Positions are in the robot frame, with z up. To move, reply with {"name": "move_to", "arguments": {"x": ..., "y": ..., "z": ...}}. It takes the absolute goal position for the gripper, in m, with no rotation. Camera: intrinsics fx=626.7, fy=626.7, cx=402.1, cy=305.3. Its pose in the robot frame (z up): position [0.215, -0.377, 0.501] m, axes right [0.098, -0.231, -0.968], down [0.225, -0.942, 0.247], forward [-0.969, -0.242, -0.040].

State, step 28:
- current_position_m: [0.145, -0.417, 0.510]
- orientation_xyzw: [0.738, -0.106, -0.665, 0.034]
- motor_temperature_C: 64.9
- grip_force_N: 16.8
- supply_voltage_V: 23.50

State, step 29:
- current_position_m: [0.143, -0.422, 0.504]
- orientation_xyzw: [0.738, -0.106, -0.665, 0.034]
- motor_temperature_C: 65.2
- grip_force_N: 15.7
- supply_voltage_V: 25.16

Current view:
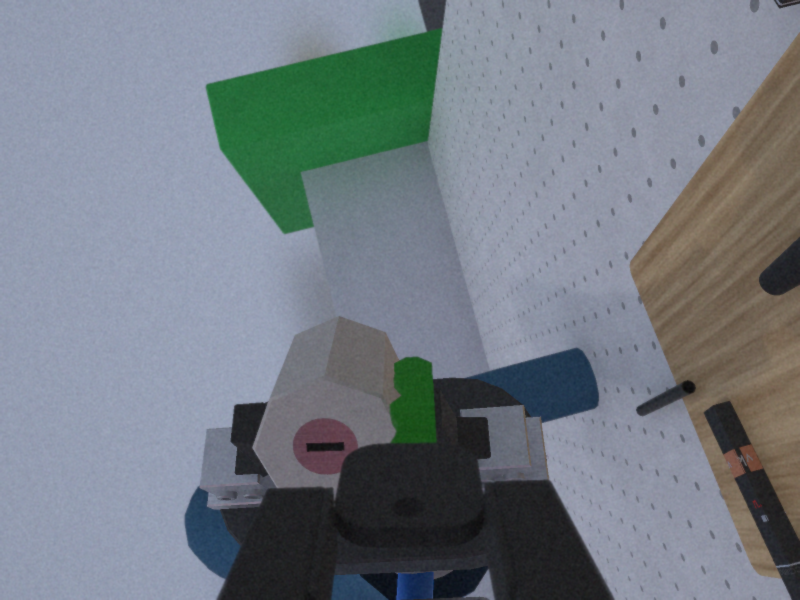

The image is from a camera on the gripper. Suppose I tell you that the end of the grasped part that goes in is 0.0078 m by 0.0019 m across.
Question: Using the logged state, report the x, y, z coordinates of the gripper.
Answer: [0.143, -0.422, 0.504]
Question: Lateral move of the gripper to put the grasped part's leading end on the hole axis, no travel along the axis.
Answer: {"name": "move_to", "arguments": {"x": 0.139, "y": -0.437, "z": 0.526}}
